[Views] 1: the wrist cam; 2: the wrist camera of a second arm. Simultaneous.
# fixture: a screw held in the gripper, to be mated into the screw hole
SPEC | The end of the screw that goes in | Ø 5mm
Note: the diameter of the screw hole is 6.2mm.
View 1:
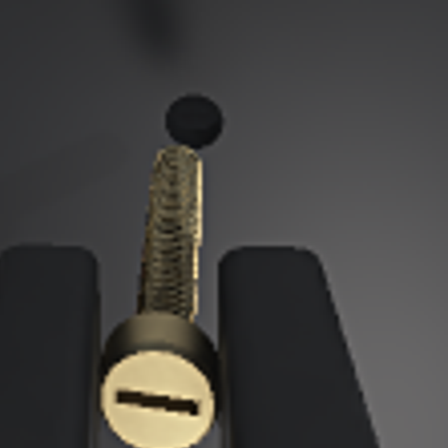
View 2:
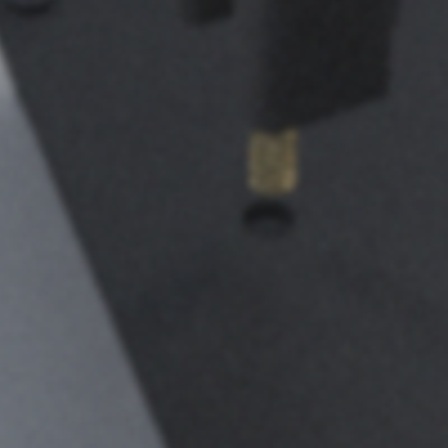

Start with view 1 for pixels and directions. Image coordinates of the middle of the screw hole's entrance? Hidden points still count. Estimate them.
[194, 121]
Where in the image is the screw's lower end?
[177, 166]
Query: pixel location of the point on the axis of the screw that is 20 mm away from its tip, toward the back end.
[166, 301]
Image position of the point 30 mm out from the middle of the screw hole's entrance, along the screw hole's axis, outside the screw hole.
[194, 315]
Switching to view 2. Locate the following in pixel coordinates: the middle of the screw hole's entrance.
[268, 219]
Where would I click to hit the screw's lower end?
[271, 179]
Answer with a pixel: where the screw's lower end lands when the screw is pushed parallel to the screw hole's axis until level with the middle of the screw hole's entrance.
[269, 231]
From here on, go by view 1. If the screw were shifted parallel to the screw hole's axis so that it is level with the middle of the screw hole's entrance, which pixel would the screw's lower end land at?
[179, 116]
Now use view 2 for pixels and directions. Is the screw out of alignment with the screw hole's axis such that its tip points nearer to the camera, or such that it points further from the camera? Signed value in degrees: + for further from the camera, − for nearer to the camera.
+2
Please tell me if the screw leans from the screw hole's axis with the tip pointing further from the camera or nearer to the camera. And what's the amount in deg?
2° further
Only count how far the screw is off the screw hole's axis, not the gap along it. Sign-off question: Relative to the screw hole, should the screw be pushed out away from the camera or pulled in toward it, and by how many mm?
Out away from the camera, 1.7 mm
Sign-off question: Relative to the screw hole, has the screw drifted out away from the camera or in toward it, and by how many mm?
In toward the camera, 1.7 mm
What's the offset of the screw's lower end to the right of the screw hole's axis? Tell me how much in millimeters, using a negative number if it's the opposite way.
+0.2
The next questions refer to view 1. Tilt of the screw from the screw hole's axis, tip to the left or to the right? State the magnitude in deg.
2° right
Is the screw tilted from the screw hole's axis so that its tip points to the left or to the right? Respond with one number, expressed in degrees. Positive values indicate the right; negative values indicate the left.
+2
